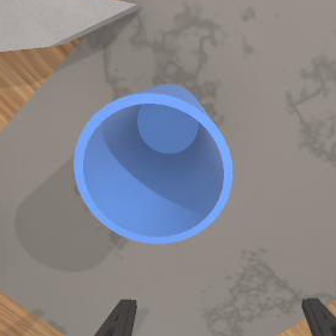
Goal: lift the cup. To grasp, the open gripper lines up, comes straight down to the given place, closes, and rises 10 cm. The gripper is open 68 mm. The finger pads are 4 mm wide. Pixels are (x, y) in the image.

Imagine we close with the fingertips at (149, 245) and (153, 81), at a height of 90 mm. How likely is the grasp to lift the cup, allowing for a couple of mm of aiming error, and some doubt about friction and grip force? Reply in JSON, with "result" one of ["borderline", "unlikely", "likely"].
{"result": "borderline"}
